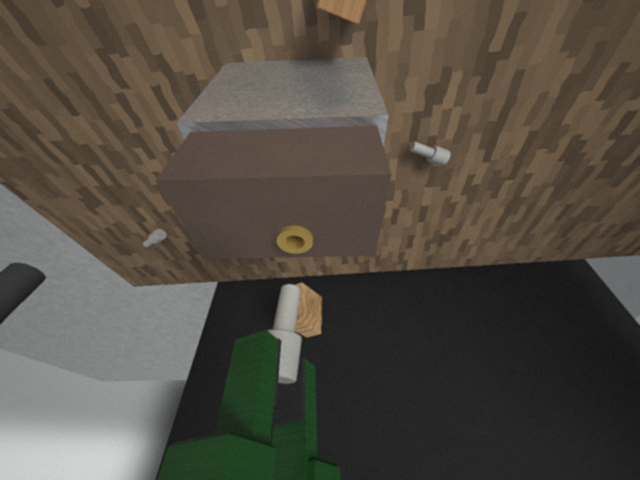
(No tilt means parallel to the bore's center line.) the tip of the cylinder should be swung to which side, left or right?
left
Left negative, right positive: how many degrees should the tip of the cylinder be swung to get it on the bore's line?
-4°
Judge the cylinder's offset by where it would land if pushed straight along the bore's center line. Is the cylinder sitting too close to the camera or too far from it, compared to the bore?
Too far
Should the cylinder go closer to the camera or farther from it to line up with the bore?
Closer
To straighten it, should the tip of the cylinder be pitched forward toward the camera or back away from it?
The tip should be pitched back away from the camera.
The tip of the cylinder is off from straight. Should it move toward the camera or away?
away
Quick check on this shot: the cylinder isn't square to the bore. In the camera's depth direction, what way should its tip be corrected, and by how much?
Away from the camera, 4°
